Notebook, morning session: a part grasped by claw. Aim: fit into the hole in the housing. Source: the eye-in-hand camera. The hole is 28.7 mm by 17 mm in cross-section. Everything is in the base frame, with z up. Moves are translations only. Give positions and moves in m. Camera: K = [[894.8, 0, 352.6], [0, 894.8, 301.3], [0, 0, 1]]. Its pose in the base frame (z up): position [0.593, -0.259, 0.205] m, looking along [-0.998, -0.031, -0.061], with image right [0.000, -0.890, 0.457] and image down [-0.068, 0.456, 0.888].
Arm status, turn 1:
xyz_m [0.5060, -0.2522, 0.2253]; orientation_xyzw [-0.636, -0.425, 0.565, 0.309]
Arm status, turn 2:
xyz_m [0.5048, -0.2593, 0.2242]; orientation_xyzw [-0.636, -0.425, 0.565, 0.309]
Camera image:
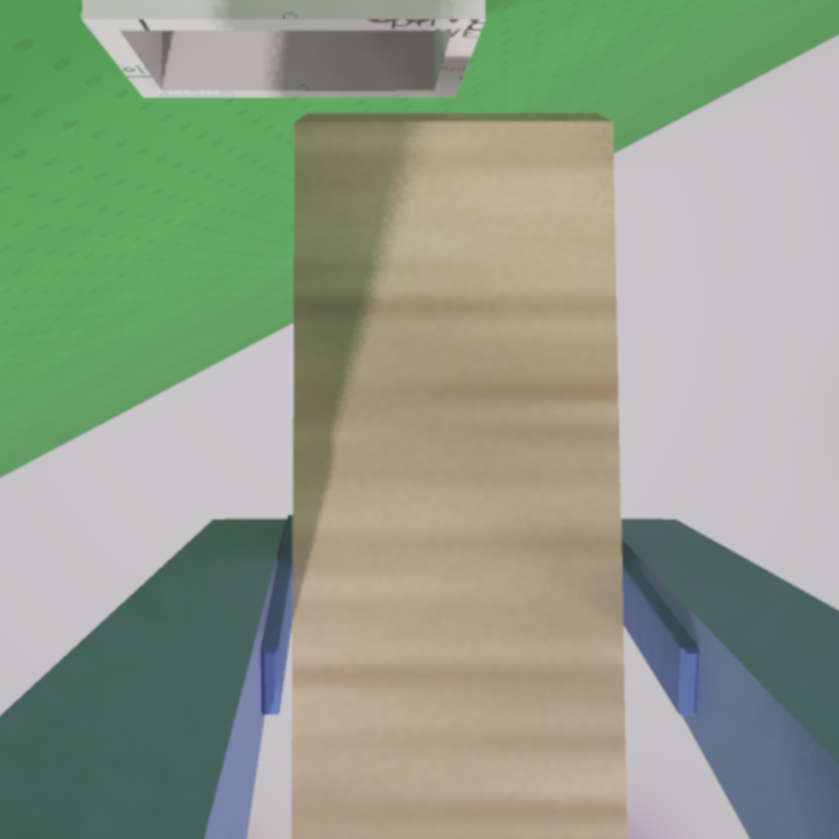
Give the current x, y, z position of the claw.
[0.5048, -0.2593, 0.2242]
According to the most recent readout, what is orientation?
[-0.636, -0.425, 0.565, 0.309]
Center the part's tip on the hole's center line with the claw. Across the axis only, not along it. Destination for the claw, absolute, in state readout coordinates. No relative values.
[0.5045, -0.2465, 0.2176]
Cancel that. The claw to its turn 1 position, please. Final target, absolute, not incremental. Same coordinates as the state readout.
[0.5060, -0.2522, 0.2253]
